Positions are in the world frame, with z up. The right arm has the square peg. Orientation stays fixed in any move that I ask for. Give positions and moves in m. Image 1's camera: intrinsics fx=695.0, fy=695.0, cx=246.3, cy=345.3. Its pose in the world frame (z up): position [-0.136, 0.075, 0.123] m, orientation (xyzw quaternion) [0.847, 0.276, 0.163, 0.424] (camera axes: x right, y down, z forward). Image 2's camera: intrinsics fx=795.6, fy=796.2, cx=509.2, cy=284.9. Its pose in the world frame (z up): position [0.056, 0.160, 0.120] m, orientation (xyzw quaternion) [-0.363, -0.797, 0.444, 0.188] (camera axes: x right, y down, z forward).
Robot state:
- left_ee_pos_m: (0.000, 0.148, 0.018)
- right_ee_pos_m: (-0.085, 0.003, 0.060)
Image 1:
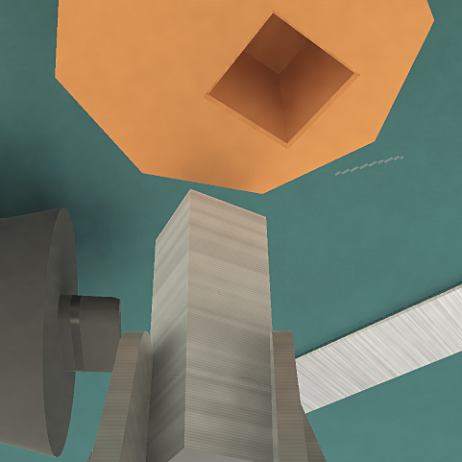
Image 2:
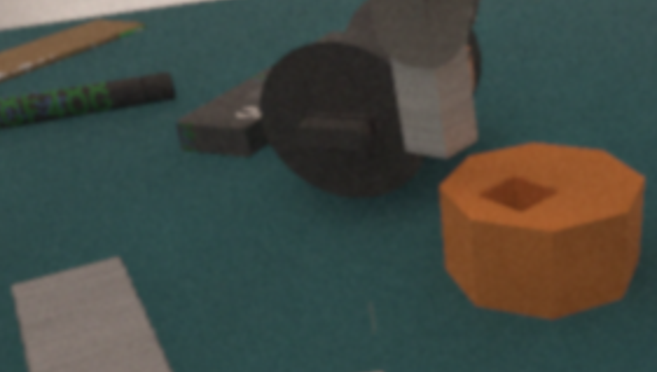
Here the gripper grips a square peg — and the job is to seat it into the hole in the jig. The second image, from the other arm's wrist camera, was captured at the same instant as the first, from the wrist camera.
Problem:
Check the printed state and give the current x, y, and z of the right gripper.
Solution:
(-0.085, 0.003, 0.060)
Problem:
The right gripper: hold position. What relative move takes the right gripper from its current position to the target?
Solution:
(0.000, 0.000, 0.000)
